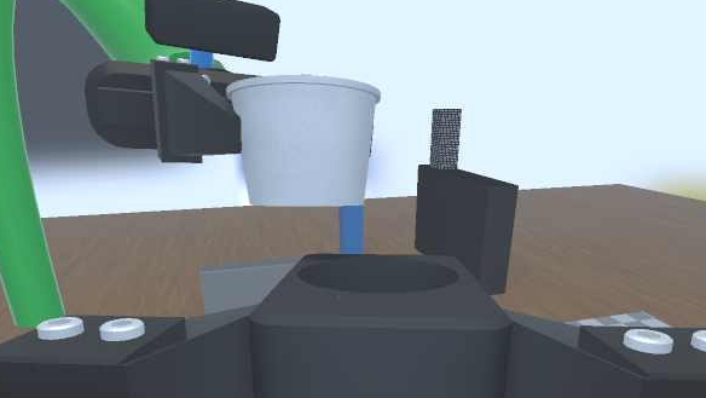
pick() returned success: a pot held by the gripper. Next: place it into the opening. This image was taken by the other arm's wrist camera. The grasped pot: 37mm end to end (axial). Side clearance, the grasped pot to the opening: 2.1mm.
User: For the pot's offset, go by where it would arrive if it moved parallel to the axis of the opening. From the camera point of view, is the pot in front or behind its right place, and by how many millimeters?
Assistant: Behind, 43 mm
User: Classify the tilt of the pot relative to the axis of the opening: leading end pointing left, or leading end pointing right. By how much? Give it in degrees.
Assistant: 0°
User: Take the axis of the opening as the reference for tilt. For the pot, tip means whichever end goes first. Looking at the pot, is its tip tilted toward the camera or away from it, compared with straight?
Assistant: toward
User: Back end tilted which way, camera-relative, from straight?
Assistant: Away from the camera.
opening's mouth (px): [377, 272]
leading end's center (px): [307, 204]
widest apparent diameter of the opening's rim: 162 px
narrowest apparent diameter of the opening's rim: 35 px
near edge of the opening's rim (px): [386, 293]
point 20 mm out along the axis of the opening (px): [379, 199]
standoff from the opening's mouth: 1.6 cm
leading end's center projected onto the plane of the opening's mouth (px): [308, 248]
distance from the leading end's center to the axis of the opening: 4.8 cm
